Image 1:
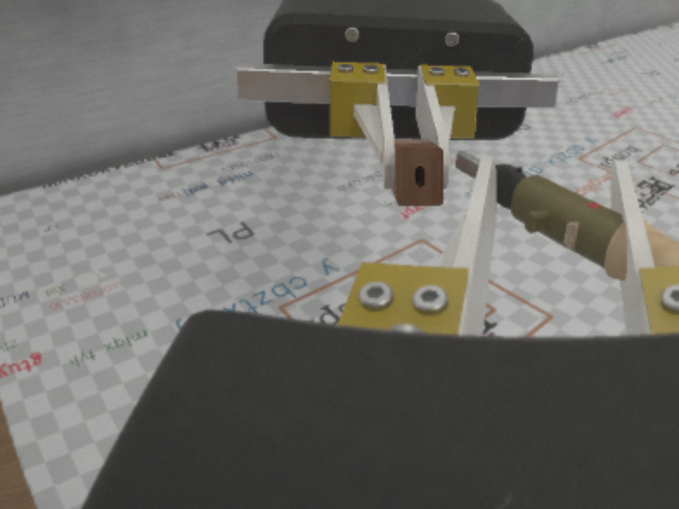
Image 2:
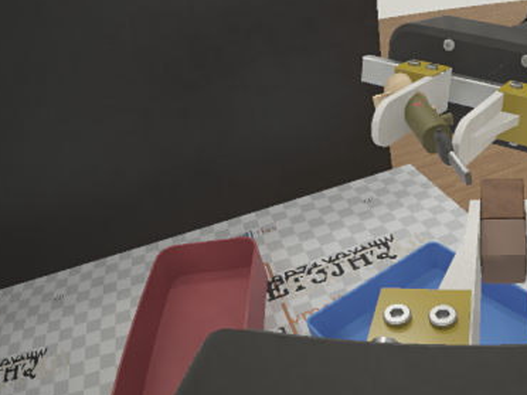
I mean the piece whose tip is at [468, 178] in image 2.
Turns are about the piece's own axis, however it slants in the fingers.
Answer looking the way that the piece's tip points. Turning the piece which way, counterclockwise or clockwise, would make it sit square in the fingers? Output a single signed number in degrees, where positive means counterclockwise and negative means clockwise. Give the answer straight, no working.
13.0
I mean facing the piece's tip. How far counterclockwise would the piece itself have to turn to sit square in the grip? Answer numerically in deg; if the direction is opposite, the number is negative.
-13.0
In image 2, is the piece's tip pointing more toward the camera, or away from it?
toward
